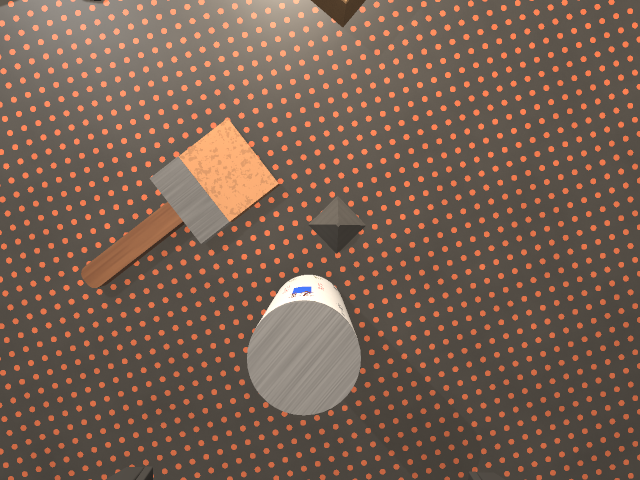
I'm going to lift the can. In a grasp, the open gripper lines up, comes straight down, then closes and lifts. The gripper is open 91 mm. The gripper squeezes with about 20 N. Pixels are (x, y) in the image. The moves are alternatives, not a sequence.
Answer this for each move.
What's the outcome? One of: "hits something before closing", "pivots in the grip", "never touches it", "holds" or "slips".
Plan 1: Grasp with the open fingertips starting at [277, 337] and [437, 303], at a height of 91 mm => hits something before closing
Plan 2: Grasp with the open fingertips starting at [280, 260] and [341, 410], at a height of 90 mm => holds
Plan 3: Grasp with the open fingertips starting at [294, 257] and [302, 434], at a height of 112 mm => holds
